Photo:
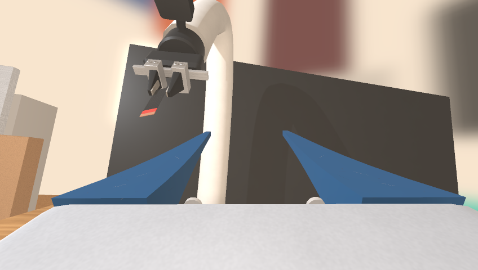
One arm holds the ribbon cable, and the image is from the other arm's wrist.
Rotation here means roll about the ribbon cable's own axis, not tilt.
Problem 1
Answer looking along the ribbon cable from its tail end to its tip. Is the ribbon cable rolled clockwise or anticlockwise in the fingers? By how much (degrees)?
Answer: 19° clockwise

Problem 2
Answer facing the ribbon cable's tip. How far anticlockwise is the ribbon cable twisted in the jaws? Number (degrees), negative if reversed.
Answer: 19
